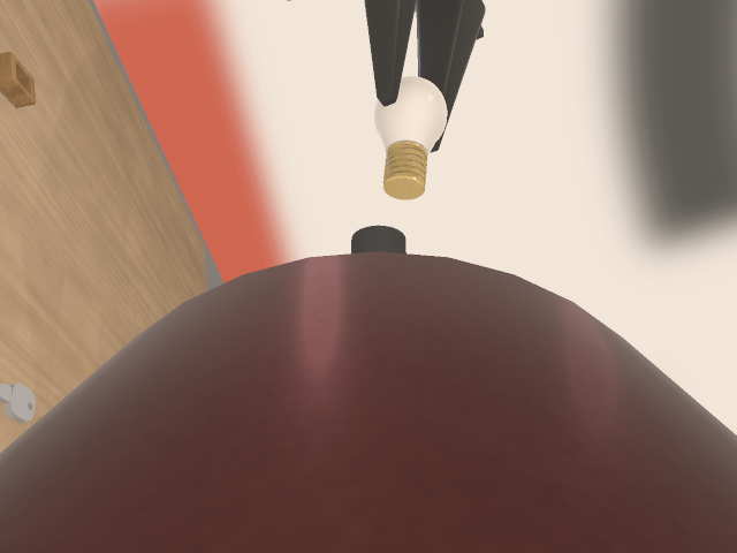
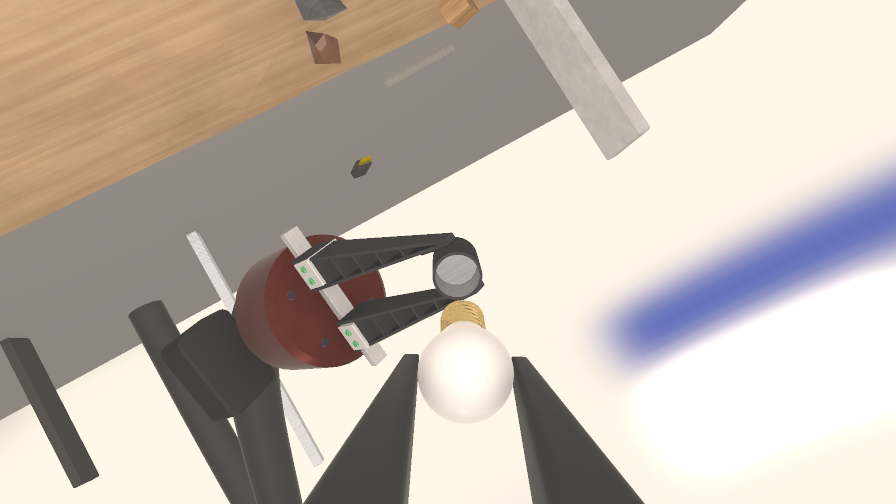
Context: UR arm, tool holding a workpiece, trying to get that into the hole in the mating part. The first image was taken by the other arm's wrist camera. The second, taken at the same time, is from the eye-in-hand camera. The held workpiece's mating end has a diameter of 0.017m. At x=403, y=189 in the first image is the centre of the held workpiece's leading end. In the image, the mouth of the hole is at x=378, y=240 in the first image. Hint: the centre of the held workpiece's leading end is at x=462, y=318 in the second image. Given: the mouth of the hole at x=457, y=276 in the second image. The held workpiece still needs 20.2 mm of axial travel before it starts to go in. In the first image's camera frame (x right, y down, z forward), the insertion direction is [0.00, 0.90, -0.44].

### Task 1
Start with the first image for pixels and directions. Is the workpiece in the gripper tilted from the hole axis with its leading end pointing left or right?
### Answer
Left
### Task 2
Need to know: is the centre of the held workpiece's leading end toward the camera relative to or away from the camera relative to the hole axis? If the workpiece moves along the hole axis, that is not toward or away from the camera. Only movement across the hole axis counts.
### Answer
Toward
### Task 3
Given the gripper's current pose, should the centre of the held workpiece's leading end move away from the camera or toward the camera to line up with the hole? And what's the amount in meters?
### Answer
0.0043 m away
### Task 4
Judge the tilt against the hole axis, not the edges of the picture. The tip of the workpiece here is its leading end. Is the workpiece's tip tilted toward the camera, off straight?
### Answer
No.
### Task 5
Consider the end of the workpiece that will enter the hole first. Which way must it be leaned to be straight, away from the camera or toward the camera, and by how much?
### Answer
Toward the camera, 4°
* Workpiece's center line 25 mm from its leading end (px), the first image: x=408, y=137
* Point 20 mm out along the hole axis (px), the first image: x=378, y=197
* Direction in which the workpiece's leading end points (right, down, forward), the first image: [-0.10, 0.93, -0.37]
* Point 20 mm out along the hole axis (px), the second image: x=459, y=291
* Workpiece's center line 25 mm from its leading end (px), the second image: x=464, y=354
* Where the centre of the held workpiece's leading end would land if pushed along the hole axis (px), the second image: x=460, y=300
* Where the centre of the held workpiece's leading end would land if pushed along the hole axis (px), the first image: x=405, y=233
